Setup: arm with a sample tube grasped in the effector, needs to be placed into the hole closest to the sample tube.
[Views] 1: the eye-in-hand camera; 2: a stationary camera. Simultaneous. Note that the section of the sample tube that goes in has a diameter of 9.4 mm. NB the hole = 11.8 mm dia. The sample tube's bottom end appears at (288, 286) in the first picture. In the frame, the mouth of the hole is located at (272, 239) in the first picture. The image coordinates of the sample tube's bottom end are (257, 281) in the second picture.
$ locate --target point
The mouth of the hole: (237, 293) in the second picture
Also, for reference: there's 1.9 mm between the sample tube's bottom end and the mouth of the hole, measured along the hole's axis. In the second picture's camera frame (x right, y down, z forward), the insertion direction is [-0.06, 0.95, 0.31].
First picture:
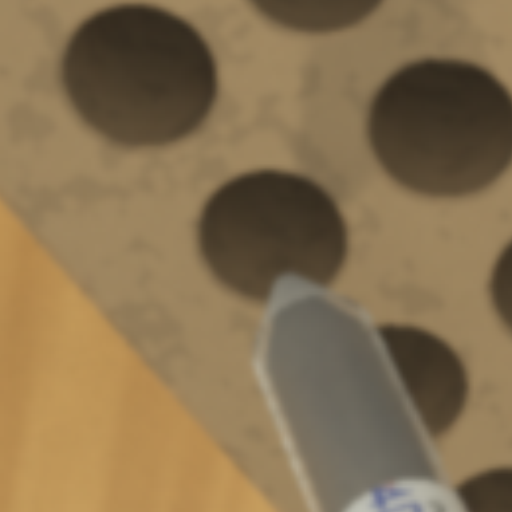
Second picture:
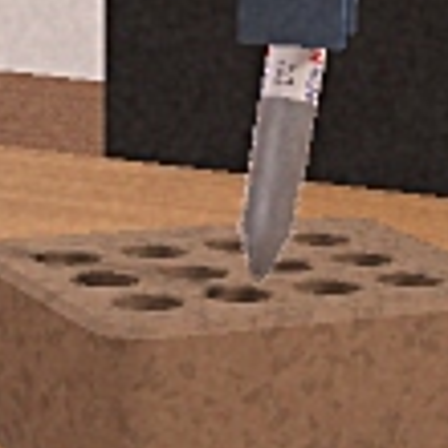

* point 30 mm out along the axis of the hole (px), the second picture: (242, 116)
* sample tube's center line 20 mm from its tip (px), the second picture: (277, 165)
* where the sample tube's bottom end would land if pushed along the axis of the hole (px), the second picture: (257, 292)
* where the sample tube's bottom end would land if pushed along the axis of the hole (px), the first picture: (290, 274)
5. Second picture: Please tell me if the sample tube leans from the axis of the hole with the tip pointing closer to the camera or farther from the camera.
closer
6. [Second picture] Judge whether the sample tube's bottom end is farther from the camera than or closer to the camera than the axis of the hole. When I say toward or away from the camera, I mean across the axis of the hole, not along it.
farther
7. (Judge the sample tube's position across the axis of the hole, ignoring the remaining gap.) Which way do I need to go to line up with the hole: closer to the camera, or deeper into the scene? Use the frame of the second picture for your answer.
Closer to the camera.
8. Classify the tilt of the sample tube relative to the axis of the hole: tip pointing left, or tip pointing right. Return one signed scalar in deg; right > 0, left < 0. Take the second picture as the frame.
-8
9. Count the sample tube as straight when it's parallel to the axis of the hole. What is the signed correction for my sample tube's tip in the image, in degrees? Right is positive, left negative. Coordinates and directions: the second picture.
8°
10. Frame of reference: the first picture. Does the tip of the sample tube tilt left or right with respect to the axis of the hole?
left
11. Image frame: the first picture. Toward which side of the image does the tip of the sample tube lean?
Left
